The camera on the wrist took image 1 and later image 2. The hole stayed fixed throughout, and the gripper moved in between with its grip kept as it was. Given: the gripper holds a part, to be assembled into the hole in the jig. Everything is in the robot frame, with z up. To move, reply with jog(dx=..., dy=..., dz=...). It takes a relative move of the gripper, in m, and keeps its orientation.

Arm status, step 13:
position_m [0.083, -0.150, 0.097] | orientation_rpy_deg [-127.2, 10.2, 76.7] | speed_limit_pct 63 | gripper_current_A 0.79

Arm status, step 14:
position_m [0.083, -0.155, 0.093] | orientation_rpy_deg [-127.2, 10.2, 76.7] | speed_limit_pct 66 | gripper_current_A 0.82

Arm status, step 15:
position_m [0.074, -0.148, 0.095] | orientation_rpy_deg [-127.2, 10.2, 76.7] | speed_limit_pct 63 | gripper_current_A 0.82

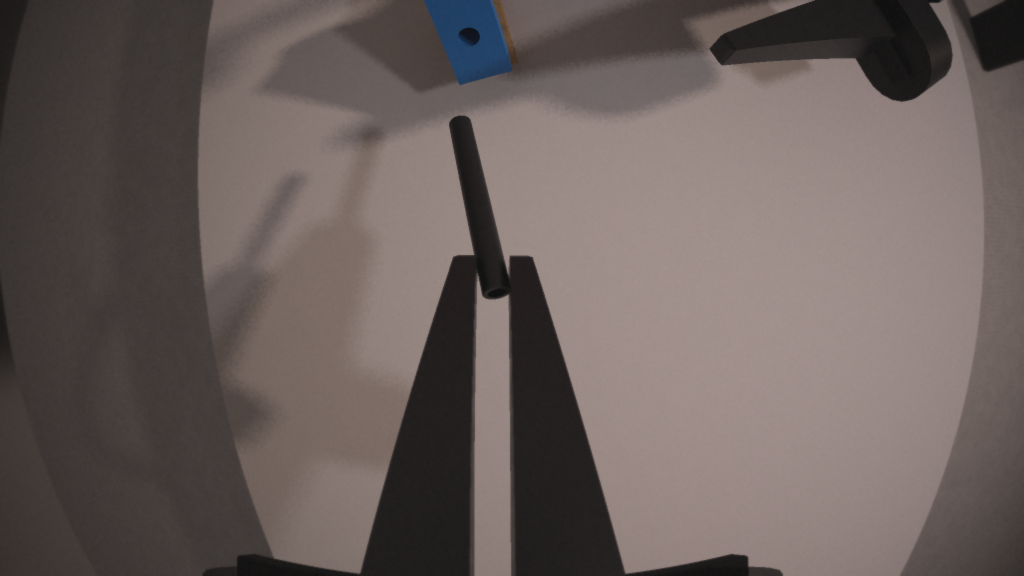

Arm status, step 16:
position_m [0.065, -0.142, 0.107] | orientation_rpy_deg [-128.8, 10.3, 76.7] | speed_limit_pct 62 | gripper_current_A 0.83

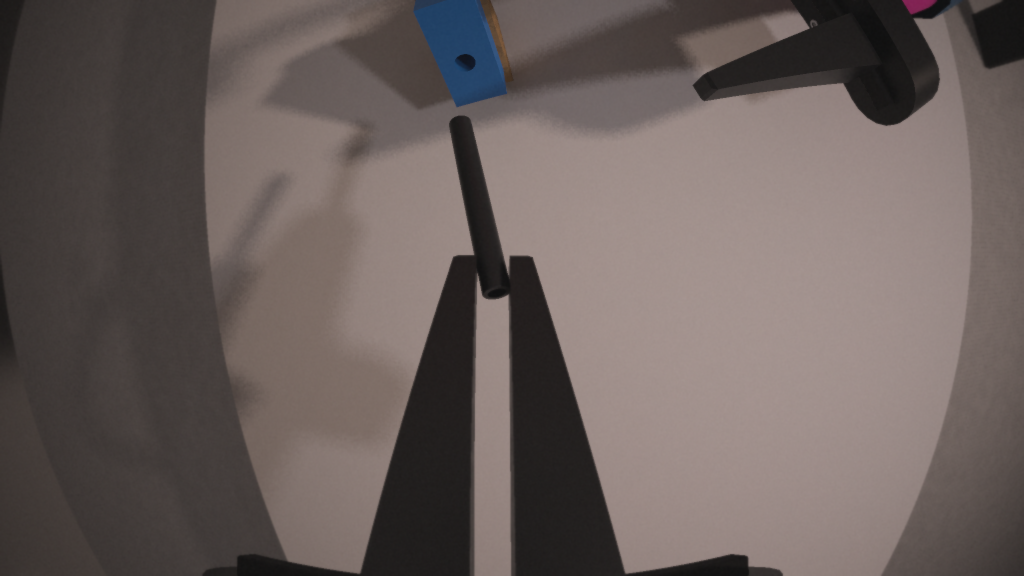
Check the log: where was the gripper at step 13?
[0.083, -0.150, 0.097]
